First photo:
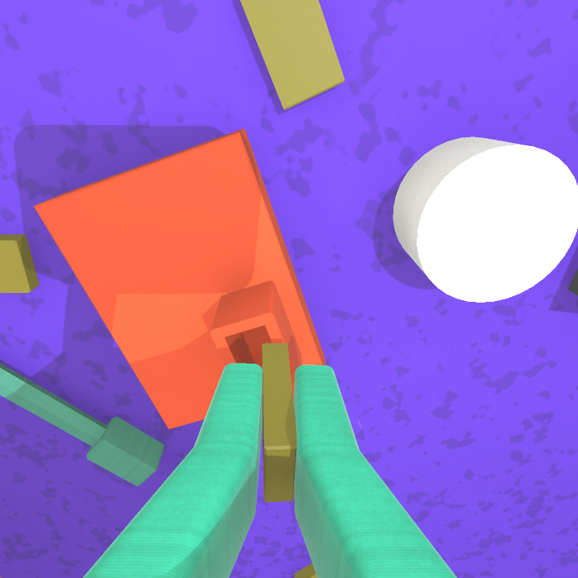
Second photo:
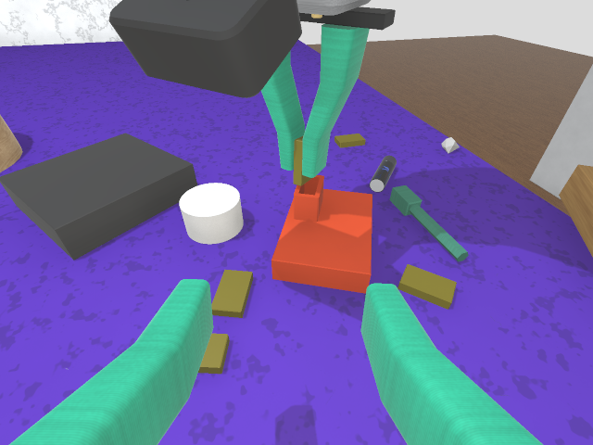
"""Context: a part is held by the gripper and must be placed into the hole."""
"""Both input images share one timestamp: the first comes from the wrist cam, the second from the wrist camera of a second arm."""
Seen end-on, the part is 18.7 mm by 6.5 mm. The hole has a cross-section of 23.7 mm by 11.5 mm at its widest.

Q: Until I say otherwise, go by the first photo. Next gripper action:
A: Tilt the part's rear end 3° left and 7° to the near side, pivoting on its leading end. Roll it 20° counterclockwise, as seen from its rear end. Move the part 4.0 mm left. Then slide it straight in.
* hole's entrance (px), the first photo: (259, 366)
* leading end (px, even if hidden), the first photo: (274, 368)
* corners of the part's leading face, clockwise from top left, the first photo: (263, 343), (285, 343), (283, 392), (263, 392)
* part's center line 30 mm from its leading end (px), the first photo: (279, 470)
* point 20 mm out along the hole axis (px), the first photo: (256, 417)
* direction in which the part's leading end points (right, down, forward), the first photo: [-0.07, -0.53, 0.84]
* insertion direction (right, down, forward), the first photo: [-0.02, -0.42, 0.91]
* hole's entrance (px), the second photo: (309, 185)
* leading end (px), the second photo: (303, 180)
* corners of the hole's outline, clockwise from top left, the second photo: (304, 175), (319, 177), (315, 195), (298, 193)
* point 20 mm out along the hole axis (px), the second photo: (310, 160)
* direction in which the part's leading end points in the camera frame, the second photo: [-0.03, 0.85, 0.52]
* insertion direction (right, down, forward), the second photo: [0.00, 0.77, 0.63]
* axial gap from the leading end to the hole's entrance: 2.9 mm
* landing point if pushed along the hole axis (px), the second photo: (303, 184)
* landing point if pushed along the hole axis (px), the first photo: (274, 362)
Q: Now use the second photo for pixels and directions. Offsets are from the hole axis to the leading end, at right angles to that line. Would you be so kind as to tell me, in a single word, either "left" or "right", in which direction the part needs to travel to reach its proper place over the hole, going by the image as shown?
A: right
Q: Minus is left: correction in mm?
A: 4.1 mm
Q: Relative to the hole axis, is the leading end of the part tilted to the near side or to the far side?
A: near side
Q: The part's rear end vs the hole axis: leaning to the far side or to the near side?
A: far side
